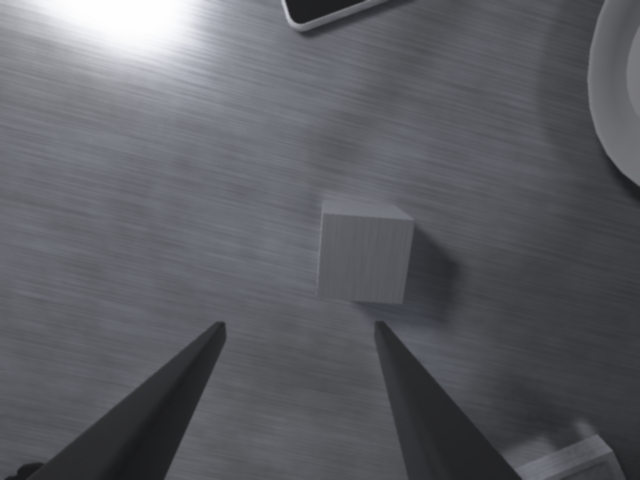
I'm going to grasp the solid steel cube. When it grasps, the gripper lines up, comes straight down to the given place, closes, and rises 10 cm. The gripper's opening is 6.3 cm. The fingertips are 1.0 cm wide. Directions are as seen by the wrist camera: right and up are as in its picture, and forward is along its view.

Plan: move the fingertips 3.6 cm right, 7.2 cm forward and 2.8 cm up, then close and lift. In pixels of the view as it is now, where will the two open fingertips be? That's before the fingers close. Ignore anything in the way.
(313, 256) and (411, 256)

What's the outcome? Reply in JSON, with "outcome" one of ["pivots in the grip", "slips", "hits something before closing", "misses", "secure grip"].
{"outcome": "secure grip"}

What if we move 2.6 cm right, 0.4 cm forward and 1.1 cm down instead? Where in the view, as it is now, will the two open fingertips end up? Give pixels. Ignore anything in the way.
(286, 353) and (431, 352)

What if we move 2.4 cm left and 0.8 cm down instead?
(170, 349) and (318, 348)

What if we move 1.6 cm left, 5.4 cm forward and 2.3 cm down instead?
(225, 343) and (331, 342)

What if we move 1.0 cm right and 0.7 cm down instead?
(249, 346) and (397, 346)

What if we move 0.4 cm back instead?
(223, 332) and (376, 332)

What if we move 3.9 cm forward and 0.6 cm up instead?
(246, 300) and (362, 299)

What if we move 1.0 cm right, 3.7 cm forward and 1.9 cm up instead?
(265, 275) and (382, 274)

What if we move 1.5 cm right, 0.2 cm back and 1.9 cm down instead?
(260, 377) and (411, 377)
